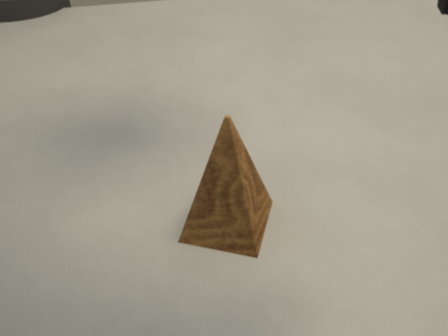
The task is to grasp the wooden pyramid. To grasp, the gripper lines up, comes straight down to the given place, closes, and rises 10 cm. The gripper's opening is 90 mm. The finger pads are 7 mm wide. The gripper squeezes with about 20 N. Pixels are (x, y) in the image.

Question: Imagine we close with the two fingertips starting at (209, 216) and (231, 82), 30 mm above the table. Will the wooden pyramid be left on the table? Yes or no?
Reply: No
